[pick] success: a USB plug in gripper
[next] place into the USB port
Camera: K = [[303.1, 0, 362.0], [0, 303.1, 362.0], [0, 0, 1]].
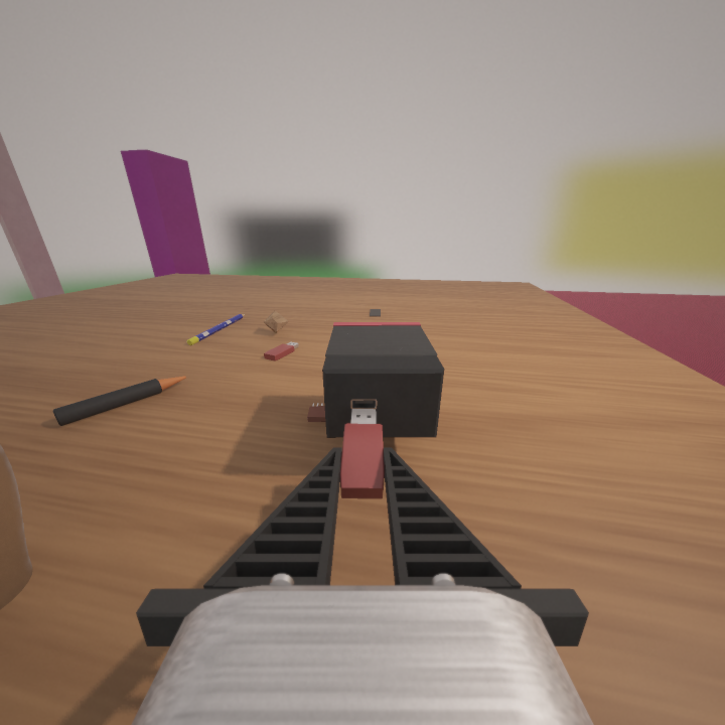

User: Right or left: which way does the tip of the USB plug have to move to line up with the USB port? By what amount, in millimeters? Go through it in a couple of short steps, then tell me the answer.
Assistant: Tip at (363, 412), USB port at (363, 404)
Gap along the axis ≈ 7.4 mm
Pushed straight in, it lands at (363, 404)
Its miss has a component of 0.1 px left
Scale that way ≈ 1.89 px/mm
Offset = 0.1 / 1.89 = 0.1 mm
Final answer: Right, 0.1 mm
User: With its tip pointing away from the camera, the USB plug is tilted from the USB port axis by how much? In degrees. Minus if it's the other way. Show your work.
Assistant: Tip at (363, 412)
30 mm back along its center line: (362, 459)
If it were straight, that would be at (364, 451)
The difference has a component of 8.1 px away from the camera
At about 1.88 px/mm, that's 8.1 / 1.88 = 4.3 mm
Its back end leans asin(4.3 / 30) = 8° that way, so its tip points toward the camera
Final answer: -8
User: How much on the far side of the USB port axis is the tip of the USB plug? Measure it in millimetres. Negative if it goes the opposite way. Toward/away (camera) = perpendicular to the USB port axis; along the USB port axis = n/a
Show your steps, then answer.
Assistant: Tip at (363, 412), USB port at (363, 404)
Gap along the axis ≈ 7.4 mm
Pushed straight in, it lands at (363, 404)
Its miss has a component of 0.1 px toward the camera
Scale that way ≈ 1.62 px/mm
Offset = 0.1 / 1.62 = 0.1 mm
Final answer: -0.1
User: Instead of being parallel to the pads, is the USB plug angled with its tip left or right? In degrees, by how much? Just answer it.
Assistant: Right, 1°
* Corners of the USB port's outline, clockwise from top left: (352, 400), (375, 400), (375, 408), (352, 408)
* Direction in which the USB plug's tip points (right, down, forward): [0.02, -0.53, 0.85]
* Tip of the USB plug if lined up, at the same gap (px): (363, 412)
